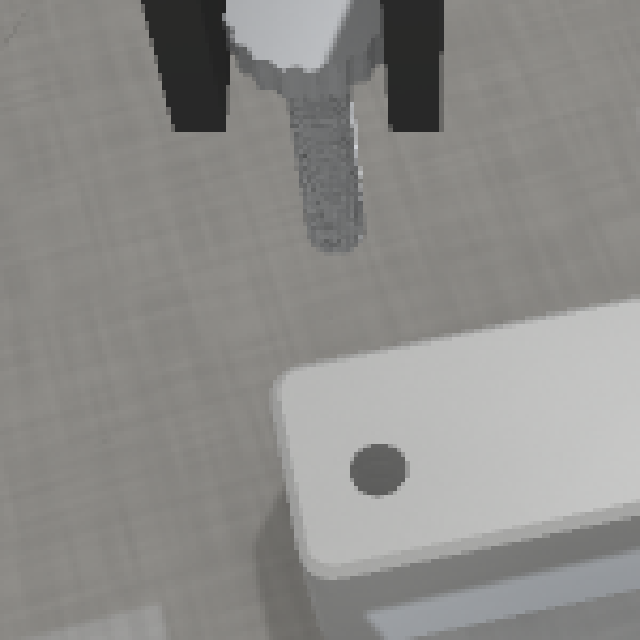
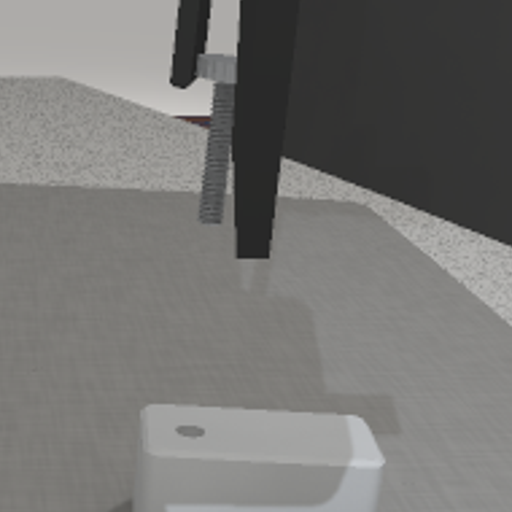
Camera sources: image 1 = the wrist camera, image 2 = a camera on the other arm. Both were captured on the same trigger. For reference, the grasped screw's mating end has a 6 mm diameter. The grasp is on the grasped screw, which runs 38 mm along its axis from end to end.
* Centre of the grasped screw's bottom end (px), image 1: [336, 231]
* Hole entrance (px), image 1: [378, 469]
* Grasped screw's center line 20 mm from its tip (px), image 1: [322, 120]
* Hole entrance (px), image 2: [190, 431]
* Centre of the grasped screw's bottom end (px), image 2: [209, 223]
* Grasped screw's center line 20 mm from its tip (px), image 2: [220, 137]
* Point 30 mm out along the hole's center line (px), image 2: [202, 312]
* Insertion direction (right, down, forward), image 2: [-0.08, 0.93, 0.35]
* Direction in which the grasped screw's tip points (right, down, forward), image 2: [-0.11, 0.92, 0.38]
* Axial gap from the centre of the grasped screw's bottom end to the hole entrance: 50.6 mm
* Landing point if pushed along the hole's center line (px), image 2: [189, 426]
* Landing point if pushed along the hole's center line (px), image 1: [374, 449]

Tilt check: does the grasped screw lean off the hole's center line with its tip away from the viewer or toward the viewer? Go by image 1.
Away

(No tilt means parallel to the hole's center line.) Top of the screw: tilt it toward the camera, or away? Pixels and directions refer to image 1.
Away

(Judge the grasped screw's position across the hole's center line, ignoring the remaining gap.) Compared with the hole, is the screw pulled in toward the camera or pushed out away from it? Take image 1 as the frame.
Pushed out

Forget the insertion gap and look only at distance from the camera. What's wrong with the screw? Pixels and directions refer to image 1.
Too far from the camera.

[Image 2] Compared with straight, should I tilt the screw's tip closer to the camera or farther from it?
Closer to the camera.

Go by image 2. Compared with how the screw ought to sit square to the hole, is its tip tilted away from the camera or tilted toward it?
Away from the camera
